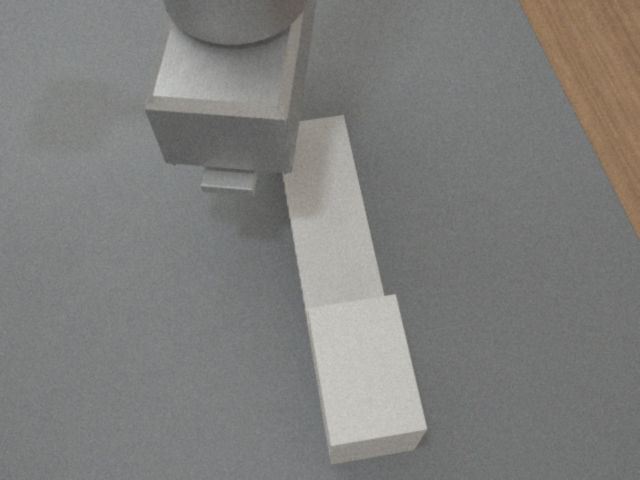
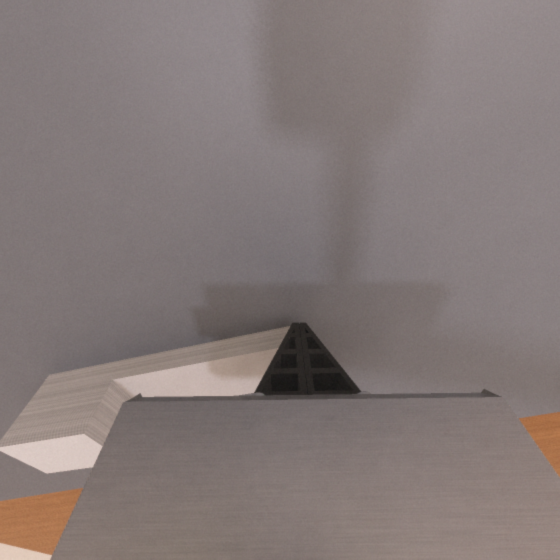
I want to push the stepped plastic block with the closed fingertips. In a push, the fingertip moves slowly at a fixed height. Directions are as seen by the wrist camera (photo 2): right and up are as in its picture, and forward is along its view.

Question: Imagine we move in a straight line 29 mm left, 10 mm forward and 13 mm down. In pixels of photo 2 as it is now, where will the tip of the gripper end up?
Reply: (245, 347)

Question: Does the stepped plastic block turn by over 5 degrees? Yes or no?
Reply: No

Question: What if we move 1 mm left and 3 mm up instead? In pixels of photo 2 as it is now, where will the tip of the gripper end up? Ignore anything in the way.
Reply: (297, 319)
